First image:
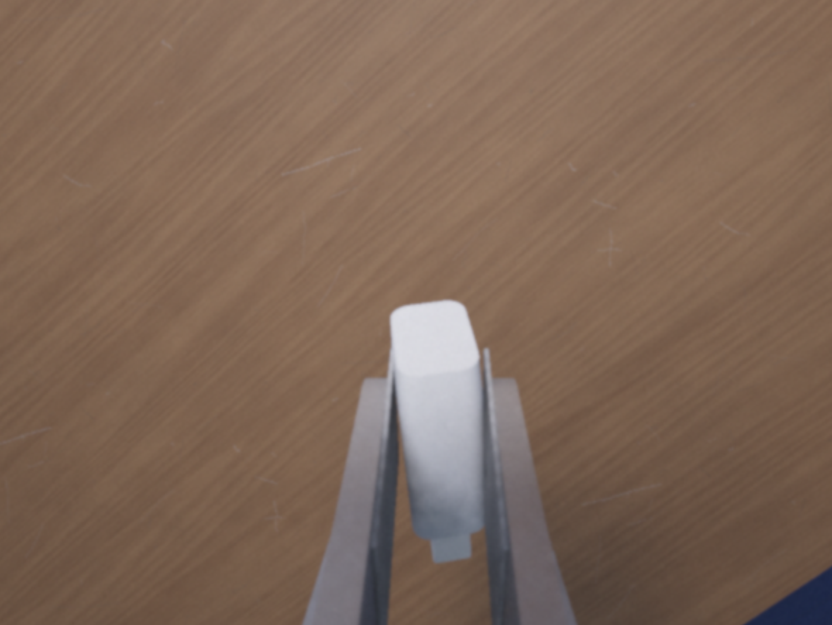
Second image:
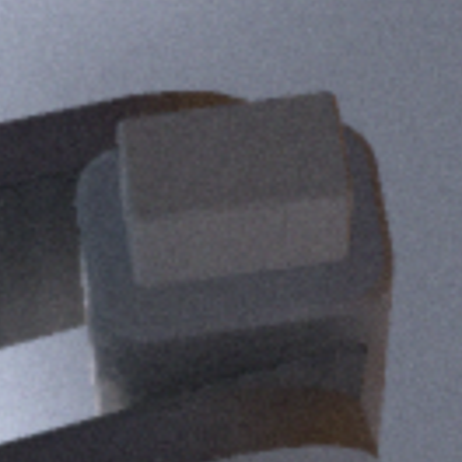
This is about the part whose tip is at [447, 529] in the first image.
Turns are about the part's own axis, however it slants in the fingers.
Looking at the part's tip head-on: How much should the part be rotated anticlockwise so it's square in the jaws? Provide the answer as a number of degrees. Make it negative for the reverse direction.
8
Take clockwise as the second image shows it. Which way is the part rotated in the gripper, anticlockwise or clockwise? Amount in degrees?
8° clockwise
